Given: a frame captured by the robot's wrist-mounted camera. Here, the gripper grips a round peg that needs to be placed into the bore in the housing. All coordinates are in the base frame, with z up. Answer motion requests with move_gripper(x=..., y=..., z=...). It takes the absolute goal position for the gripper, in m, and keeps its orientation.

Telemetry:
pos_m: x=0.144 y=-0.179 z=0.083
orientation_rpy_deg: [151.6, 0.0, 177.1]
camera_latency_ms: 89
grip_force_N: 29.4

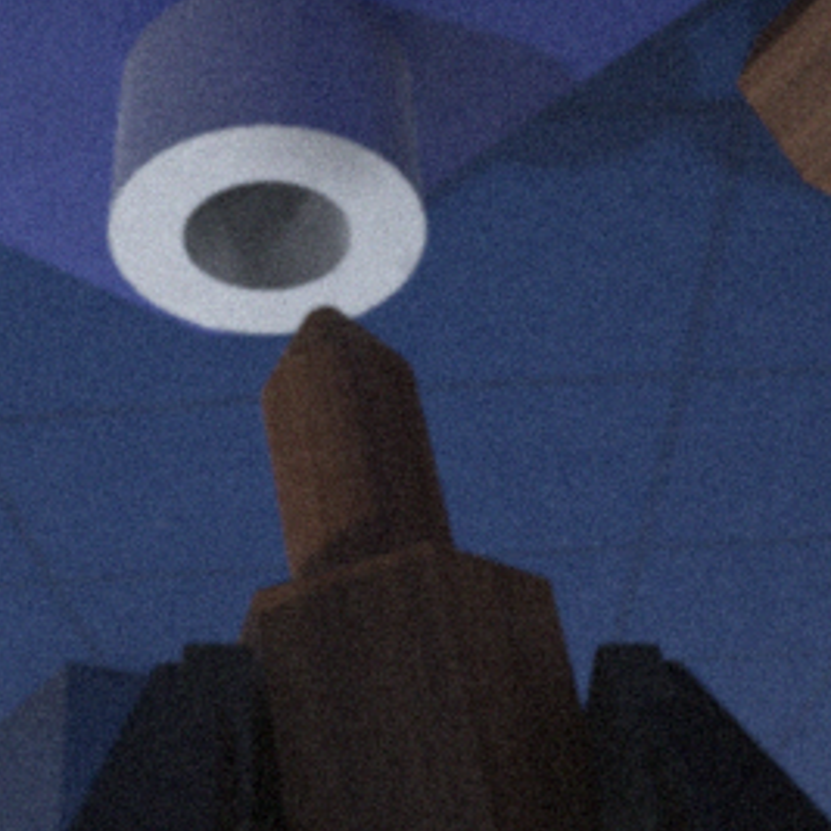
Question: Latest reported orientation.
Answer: [151.6, 0.0, 177.1]
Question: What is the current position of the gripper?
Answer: x=0.144 y=-0.179 z=0.083
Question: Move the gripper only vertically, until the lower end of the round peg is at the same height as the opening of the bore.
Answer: move_gripper(x=0.144, y=-0.179, z=0.074)
